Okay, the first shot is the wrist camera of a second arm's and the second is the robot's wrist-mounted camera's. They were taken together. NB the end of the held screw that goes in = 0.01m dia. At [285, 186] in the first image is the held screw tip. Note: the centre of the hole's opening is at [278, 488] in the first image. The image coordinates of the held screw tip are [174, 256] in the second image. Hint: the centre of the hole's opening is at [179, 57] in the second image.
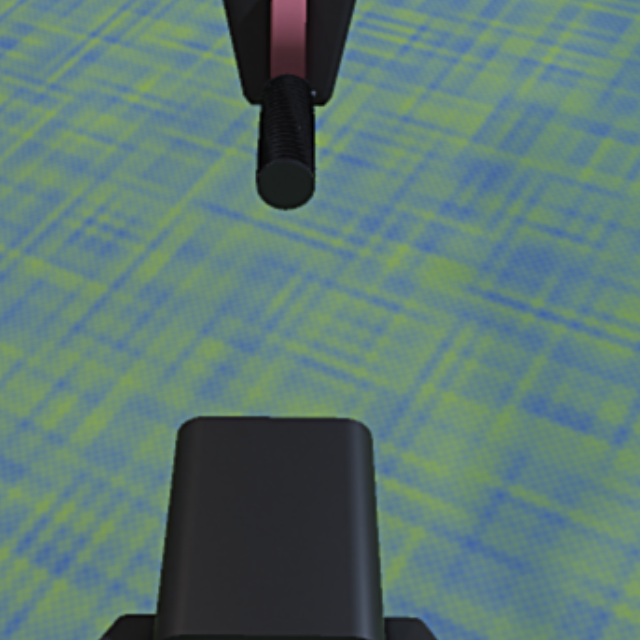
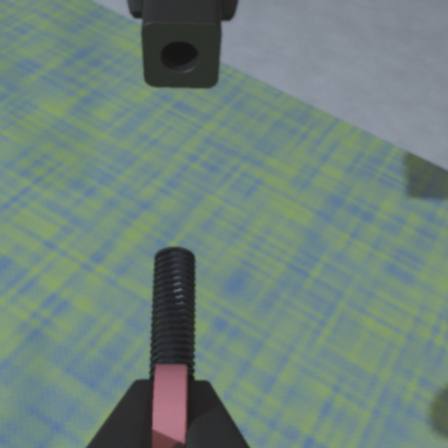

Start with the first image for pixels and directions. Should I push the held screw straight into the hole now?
Yes. It's lined up and straight, so push it straight in.
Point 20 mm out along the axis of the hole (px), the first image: [280, 378]
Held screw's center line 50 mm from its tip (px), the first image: [288, 46]
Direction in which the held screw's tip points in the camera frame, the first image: [0.00, 0.65, -0.76]
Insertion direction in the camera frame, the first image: [0.00, 0.65, -0.76]
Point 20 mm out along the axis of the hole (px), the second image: [178, 107]
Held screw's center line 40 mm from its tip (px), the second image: [170, 425]
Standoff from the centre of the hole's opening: 68 mm
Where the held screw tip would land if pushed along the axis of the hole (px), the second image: [179, 58]
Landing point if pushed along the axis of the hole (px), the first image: [278, 491]
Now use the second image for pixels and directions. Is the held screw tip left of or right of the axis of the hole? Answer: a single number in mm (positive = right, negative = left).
0
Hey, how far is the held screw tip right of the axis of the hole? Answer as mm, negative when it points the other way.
0
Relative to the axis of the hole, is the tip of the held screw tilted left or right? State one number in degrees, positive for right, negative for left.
0.0
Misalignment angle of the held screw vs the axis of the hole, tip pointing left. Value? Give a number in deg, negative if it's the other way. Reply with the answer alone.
0.0
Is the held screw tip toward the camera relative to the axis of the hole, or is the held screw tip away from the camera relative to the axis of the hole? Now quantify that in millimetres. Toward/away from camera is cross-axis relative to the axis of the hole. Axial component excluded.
0 mm
